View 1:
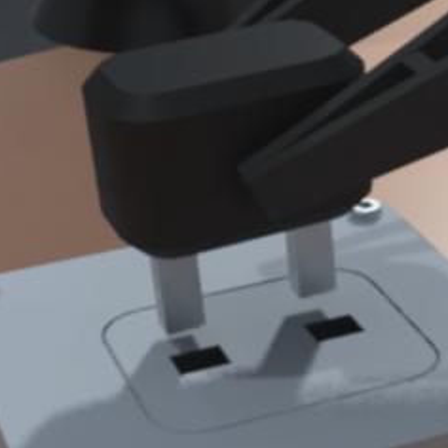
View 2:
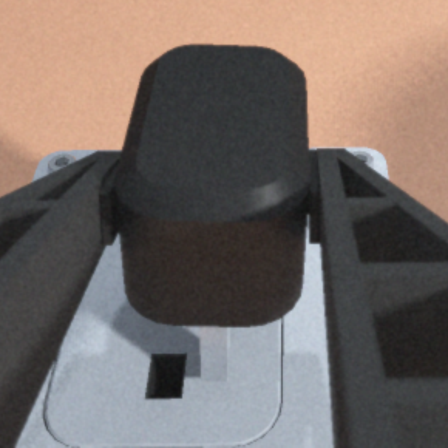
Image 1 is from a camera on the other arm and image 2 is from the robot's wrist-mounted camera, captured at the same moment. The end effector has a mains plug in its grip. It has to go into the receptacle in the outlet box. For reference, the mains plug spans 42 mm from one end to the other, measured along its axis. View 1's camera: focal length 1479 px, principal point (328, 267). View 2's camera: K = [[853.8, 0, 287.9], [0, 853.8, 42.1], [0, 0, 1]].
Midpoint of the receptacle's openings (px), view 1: (268, 343)
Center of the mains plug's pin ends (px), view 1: (249, 308)
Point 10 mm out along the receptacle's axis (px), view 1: (266, 286)
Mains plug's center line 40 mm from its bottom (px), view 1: (222, 66)
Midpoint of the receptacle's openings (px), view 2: (174, 317)
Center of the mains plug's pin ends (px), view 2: (220, 309)
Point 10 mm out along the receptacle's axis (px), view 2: (168, 277)
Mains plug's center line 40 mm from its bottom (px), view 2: (218, 117)
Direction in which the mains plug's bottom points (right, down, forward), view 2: [-0.04, 0.85, 0.53]
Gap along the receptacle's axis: 0.0020 m
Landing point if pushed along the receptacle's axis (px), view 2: (221, 317)
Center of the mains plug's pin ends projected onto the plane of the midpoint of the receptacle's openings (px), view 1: (249, 319)
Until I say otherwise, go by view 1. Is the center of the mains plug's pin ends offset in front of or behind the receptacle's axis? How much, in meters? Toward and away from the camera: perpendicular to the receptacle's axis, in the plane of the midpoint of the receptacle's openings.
Behind, 0.0075 m
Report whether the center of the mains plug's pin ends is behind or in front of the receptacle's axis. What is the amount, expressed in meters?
Behind, 0.0075 m
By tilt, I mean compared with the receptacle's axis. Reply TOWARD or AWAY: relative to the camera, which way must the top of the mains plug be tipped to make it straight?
TOWARD
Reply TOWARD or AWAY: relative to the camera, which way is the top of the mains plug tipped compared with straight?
AWAY
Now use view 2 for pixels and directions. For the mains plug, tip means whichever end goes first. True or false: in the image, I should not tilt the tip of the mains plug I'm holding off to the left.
True
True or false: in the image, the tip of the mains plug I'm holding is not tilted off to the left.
False
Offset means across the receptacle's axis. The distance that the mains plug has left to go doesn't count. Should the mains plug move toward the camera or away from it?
away
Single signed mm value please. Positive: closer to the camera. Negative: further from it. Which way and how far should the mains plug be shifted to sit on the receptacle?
-1.4
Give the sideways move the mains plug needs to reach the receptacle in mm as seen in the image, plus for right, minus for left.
-7.8 mm
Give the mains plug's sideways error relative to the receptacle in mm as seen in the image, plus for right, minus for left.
+7.8 mm
